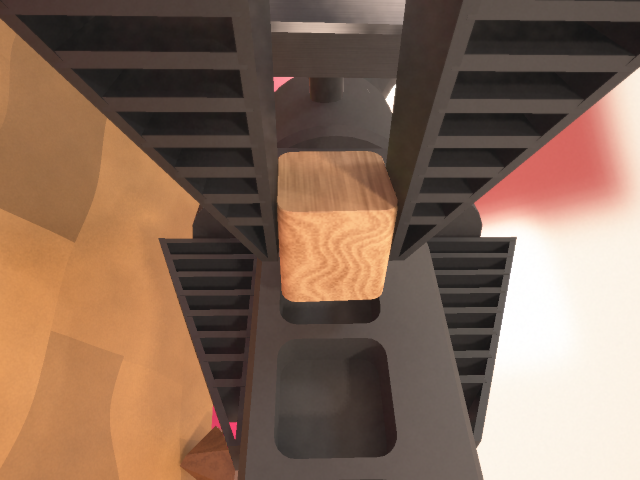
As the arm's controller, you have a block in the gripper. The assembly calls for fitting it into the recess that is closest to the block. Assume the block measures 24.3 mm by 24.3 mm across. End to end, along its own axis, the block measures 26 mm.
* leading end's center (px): (329, 265)
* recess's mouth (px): (329, 279)
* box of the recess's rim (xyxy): [278, 241, 382, 324]
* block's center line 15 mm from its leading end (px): (332, 218)
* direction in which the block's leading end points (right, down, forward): [-0.02, 0.76, 0.65]
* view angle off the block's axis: 46°
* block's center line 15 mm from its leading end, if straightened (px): (332, 227)
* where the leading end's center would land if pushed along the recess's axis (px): (328, 281)
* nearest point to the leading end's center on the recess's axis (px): (330, 263)
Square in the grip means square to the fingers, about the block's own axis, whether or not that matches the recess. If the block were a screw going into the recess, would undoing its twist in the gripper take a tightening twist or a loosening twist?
It would take a tightening twist of 2 degrees.
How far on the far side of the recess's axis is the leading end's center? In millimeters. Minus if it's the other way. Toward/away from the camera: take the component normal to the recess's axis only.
-1
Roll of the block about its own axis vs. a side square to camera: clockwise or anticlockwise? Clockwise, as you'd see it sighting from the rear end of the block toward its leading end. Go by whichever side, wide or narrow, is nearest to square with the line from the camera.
anticlockwise
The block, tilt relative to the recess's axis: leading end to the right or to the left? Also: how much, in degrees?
1° right
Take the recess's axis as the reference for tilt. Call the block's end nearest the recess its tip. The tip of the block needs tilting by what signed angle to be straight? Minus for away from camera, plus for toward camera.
-12°
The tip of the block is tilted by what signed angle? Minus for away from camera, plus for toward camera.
+12°
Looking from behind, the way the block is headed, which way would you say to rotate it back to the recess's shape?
Clockwise.
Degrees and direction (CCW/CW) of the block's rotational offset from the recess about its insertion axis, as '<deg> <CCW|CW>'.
2 CCW
